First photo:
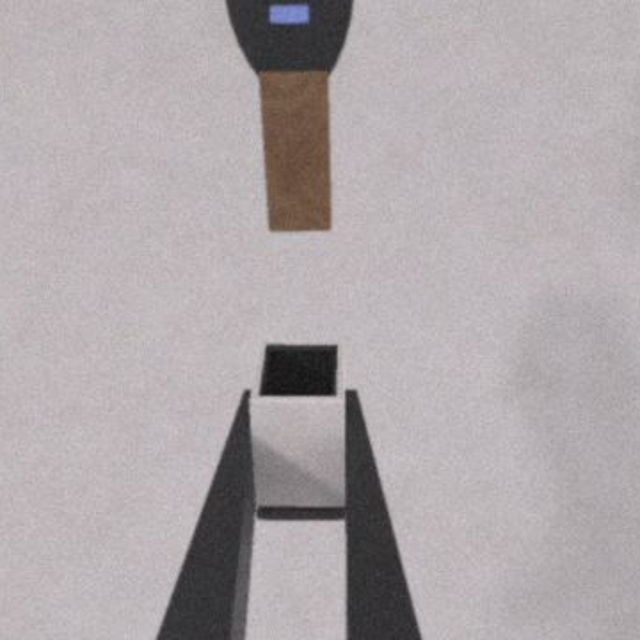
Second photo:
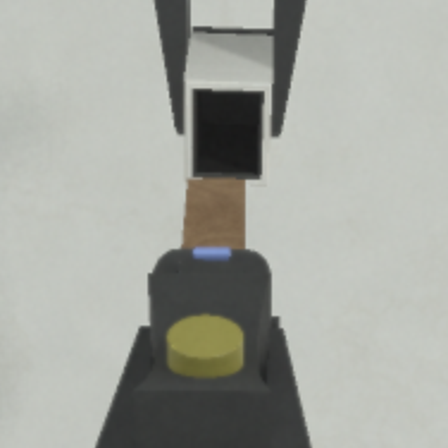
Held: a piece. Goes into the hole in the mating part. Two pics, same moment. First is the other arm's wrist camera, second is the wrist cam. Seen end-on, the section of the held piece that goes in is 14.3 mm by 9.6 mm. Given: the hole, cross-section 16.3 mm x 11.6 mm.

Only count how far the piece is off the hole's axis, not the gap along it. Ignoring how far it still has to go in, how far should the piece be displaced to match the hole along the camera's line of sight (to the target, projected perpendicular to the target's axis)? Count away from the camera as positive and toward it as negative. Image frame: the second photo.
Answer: -0.9 mm
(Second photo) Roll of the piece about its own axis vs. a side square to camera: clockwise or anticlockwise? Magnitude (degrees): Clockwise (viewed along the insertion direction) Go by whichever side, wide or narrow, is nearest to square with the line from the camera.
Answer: 2° anticlockwise
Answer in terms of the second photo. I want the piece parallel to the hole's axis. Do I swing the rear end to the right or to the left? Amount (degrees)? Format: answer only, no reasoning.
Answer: 1° left
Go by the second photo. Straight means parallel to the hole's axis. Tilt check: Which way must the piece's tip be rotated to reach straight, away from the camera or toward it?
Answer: The tip must be rotated 2° toward the camera.
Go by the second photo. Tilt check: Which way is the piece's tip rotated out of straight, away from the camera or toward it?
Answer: The tip is rotated 2° away from the camera.
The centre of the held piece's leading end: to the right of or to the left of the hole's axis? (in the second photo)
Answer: Left
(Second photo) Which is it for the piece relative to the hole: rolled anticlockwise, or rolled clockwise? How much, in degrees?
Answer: 1° anticlockwise
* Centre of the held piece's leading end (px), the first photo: x=301, y=213
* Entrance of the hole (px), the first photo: x=299, y=369
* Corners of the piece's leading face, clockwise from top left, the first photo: x=274, y=197, x=329, y=196, x=330, y=230, x=270, y=232
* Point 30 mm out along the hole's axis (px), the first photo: x=295, y=202
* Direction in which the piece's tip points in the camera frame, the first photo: [0.02, 0.81, 0.58]
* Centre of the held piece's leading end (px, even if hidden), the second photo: x=217, y=216
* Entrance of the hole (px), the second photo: x=227, y=135
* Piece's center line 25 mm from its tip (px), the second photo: x=213, y=295
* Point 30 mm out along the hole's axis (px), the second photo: x=221, y=218
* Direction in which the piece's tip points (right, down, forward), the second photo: [-0.02, -0.59, 0.81]
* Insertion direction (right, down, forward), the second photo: [0.00, -0.62, 0.79]
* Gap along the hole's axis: 27.9 mm
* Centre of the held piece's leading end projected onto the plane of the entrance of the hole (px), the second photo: x=222, y=139
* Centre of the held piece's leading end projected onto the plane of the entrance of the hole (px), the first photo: x=304, y=366
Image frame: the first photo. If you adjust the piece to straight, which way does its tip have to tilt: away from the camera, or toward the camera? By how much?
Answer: Toward the camera, 2 degrees
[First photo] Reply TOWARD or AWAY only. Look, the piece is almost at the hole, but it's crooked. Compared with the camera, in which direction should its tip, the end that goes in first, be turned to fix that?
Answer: TOWARD
